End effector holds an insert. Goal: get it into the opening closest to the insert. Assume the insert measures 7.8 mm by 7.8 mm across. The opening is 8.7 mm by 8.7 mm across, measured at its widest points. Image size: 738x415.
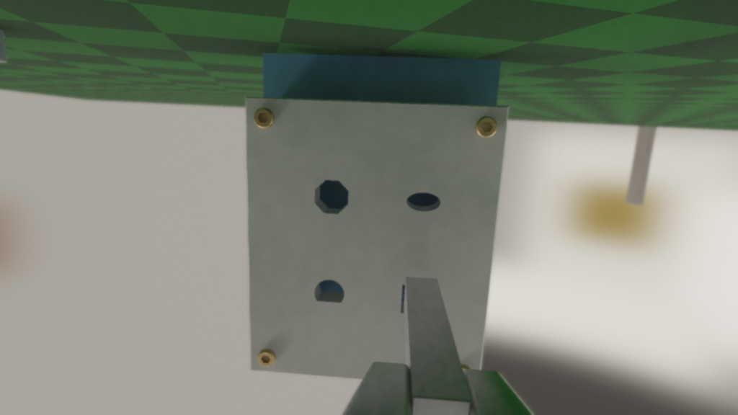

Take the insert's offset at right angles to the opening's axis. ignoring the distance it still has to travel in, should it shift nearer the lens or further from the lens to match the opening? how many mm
further from the lens, 7.5 mm
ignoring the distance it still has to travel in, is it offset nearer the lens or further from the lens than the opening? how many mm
nearer the lens, 7.5 mm
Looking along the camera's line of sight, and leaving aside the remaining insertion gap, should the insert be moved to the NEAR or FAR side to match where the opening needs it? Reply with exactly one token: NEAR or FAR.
FAR
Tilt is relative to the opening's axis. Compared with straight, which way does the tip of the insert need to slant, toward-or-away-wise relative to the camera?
Toward the camera
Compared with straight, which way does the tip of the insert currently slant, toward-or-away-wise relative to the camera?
Away from the camera
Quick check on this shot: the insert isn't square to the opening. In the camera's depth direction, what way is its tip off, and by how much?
Away from the camera, 2°
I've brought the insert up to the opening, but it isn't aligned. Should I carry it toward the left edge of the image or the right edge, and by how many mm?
The left edge, 1.1 mm
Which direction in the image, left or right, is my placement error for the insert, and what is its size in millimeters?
Right, 1.1 mm
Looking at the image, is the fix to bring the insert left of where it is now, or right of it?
The fix is to bring it left.
